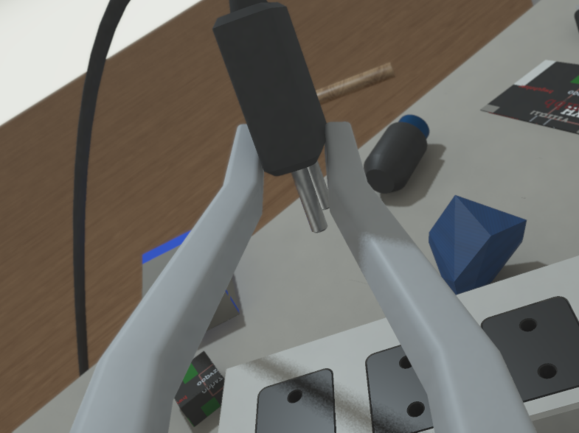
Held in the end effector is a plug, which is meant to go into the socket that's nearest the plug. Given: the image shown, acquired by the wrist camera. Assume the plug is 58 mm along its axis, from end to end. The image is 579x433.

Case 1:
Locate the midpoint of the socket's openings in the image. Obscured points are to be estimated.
(411,384)
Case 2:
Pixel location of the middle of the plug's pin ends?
(323,218)
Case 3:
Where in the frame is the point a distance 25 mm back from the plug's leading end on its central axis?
(292,131)
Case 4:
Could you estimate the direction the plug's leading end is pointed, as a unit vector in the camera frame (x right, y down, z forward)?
[0.33, 0.93, 0.16]
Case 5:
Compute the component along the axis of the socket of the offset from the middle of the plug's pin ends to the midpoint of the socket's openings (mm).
69.2 mm
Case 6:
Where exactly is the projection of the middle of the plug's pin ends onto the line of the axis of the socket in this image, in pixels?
(325,215)
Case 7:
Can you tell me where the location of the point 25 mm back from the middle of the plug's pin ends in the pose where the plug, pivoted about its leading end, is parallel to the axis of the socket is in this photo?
(284,142)
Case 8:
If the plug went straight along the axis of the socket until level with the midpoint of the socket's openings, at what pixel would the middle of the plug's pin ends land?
(410,388)
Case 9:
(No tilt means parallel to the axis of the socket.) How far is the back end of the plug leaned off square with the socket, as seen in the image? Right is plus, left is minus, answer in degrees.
7°
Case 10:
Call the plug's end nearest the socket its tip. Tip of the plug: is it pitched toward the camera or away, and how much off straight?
Toward, 16°
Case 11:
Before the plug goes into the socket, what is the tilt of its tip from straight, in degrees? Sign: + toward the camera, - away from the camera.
+16°
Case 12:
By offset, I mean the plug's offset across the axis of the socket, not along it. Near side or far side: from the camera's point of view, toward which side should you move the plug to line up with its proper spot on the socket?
Far side
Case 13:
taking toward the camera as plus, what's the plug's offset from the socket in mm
+1.1 mm
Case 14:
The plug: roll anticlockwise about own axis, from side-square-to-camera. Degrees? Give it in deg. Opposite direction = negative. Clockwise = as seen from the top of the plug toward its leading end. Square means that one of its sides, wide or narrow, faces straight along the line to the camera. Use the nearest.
-10
